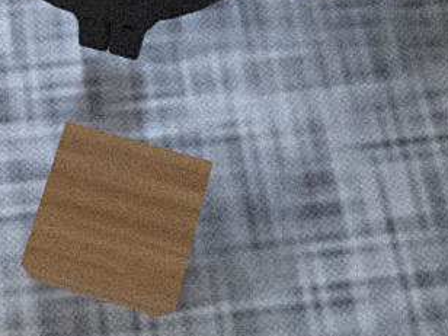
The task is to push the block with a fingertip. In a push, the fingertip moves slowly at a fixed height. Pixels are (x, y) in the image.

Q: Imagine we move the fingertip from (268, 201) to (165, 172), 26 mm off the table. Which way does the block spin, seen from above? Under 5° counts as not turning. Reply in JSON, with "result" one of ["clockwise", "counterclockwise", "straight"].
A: {"result": "counterclockwise"}

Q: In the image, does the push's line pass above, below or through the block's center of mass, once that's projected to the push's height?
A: Above it

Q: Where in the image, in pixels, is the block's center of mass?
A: (114, 226)
